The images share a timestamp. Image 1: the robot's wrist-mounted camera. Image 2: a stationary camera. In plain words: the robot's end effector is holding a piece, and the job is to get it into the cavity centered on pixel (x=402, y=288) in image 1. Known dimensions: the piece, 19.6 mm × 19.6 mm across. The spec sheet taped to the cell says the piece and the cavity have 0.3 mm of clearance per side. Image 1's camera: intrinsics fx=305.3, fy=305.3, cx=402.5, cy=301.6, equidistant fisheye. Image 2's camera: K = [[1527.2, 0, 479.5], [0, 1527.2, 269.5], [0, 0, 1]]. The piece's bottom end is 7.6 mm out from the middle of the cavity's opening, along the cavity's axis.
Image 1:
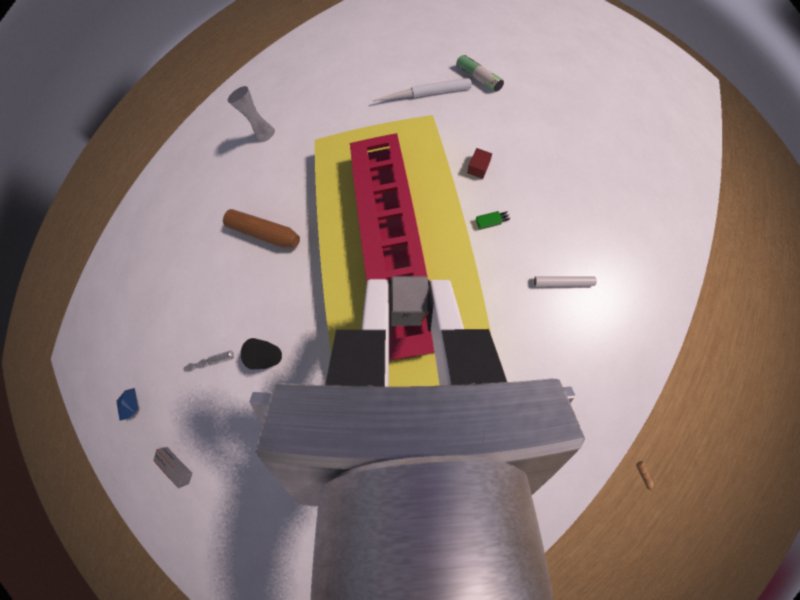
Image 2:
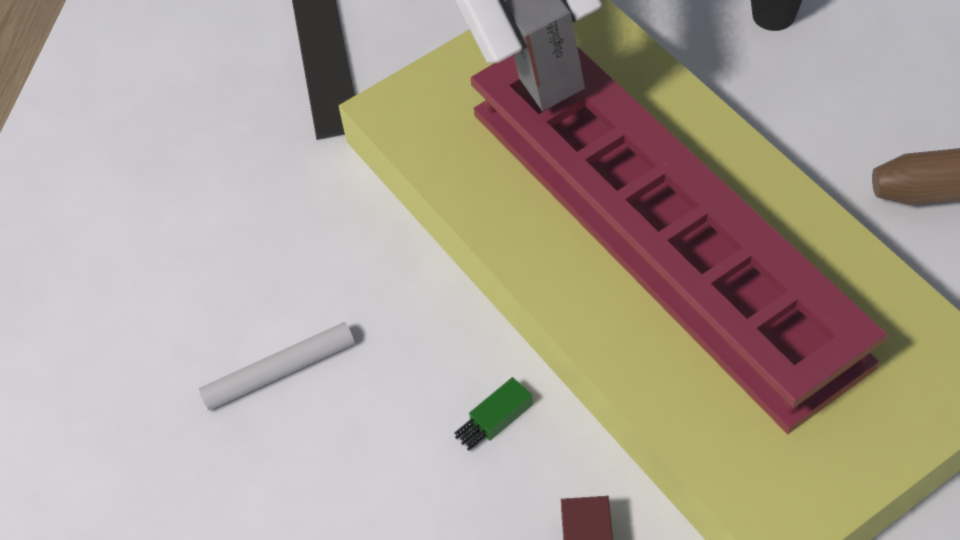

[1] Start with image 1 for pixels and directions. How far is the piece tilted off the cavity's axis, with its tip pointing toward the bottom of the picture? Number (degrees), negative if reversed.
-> +2
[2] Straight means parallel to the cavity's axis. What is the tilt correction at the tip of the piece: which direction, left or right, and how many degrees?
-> Right, 7°
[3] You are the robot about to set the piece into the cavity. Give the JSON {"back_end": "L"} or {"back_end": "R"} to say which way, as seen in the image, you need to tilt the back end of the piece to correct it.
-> {"back_end": "L"}
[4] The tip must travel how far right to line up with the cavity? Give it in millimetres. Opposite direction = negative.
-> -3.1
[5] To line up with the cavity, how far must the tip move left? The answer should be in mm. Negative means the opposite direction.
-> +3.1
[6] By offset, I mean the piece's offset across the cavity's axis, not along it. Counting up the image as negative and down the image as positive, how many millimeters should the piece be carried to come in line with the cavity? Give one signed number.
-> -18.6 mm
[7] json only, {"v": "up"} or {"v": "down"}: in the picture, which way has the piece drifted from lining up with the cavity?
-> {"v": "down"}
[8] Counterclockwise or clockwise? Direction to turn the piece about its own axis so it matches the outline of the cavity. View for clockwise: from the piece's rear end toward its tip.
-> counterclockwise
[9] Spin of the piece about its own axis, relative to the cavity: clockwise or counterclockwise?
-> clockwise
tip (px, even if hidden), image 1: (405, 311)
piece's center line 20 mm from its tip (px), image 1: (407, 305)
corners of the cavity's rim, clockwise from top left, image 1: (386, 277), (413, 272), (418, 299), (390, 304)
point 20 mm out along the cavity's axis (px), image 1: (399, 280)
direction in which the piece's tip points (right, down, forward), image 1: [-0.04, 0.22, 0.97]
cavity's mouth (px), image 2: (581, 124)
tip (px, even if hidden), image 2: (552, 84)
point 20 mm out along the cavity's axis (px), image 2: (580, 91)
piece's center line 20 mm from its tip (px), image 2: (545, 54)
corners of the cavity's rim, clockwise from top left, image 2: (546, 121), (585, 97), (616, 127), (577, 152)
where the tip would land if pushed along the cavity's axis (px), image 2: (552, 96)
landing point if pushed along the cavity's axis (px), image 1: (406, 313)
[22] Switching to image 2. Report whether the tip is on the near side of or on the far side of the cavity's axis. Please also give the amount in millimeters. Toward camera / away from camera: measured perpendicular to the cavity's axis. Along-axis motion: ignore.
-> 15.1 mm to the far side
